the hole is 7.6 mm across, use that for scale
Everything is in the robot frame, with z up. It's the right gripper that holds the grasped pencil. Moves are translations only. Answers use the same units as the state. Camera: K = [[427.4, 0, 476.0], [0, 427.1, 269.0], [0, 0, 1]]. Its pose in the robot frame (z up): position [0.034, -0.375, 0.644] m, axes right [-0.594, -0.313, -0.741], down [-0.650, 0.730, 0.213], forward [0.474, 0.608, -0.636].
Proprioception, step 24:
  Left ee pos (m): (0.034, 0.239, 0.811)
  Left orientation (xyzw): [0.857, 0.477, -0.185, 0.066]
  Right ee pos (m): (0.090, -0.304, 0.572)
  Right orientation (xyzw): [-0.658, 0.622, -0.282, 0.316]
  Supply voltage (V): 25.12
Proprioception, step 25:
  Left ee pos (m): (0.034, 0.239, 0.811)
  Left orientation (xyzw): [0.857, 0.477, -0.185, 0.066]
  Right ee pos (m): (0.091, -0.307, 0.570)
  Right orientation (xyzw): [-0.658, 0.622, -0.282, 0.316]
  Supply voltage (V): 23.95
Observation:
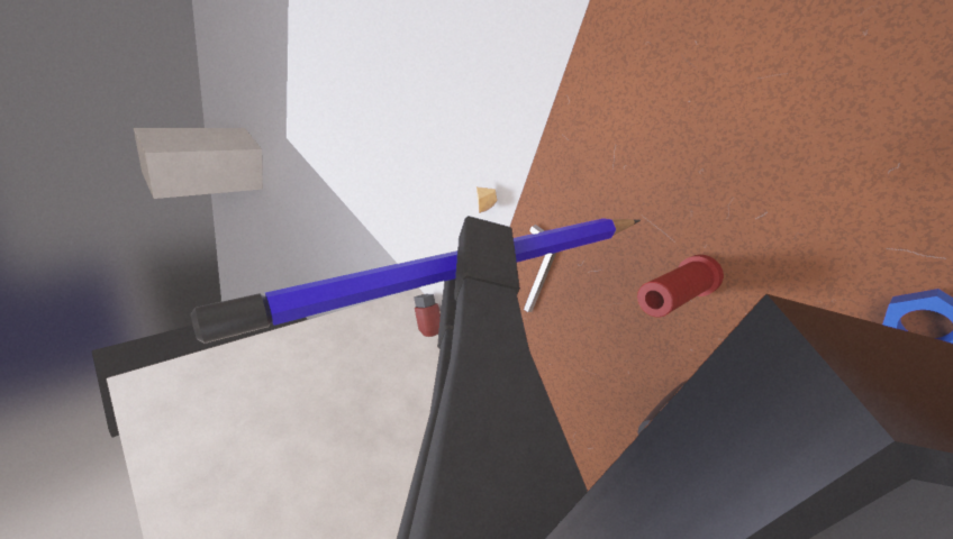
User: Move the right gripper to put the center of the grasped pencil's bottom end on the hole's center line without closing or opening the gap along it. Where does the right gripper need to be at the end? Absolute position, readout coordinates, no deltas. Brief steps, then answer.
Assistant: Now at (0.091, -0.307, 0.570)
Move by (-0.018, 0.026, 0.000)
x: 0.091 - 0.018 = 0.073
y: -0.307 + 0.026 = -0.281
z: 0.570 + 0.000 = 0.570
Final answer: (0.073, -0.281, 0.570)

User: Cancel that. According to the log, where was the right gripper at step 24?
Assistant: (0.090, -0.304, 0.572)
